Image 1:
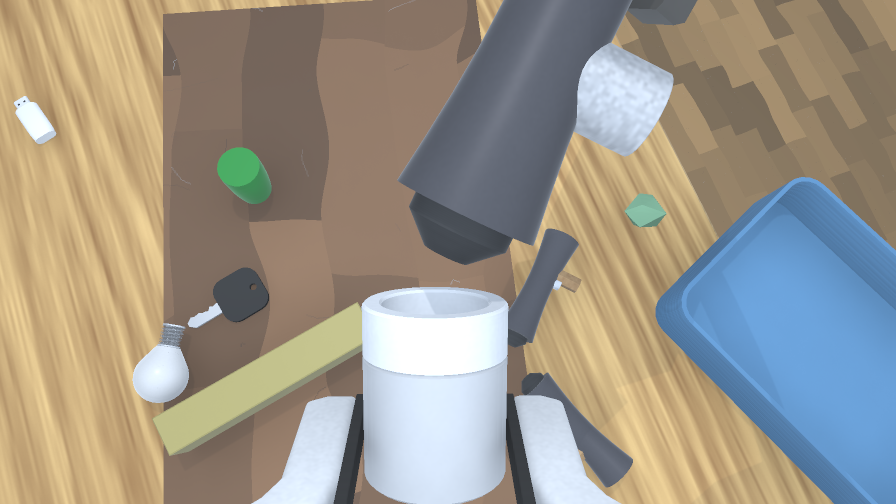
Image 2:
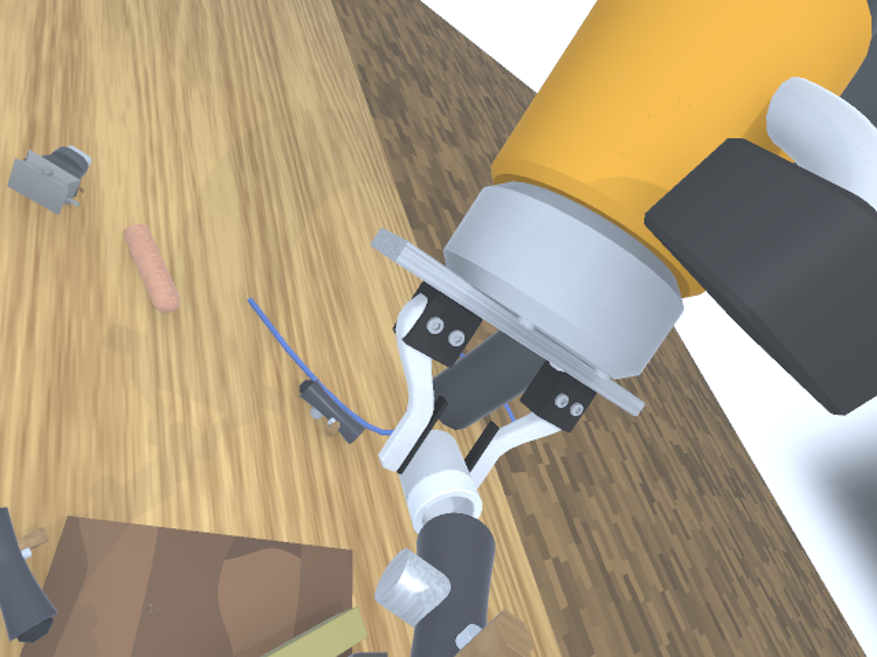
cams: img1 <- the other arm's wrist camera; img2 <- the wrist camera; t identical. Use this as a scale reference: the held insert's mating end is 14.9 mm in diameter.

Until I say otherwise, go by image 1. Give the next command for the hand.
Tilt the held insert's back end 25 deg left, pivoting on its tip. Move the held insert 1 mm left and 2 mm away from the camera. Then slide it straight in.
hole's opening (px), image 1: [435, 300]
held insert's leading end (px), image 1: [445, 254]
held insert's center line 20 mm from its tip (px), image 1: [508, 122]
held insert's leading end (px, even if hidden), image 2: [456, 530]
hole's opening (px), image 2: [448, 516]
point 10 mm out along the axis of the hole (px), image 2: [459, 545]
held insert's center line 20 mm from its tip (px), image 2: [453, 585]
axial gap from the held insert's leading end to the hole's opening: 7 mm
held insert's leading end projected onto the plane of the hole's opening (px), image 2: [449, 510]
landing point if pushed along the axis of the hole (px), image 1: [445, 304]
